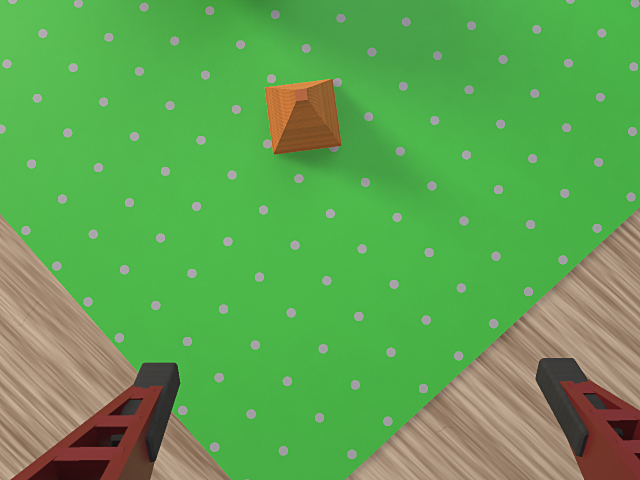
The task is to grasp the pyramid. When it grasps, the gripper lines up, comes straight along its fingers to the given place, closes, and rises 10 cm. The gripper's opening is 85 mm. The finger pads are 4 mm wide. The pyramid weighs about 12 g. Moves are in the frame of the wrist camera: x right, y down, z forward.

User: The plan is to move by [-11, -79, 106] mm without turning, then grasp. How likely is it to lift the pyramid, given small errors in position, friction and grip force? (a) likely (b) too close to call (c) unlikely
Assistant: c

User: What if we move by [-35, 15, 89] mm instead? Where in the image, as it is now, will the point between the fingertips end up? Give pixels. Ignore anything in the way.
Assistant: [255, 356]

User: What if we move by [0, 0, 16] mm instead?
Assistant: [354, 356]

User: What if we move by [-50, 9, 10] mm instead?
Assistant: [161, 395]

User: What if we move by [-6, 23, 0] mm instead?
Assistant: [333, 467]
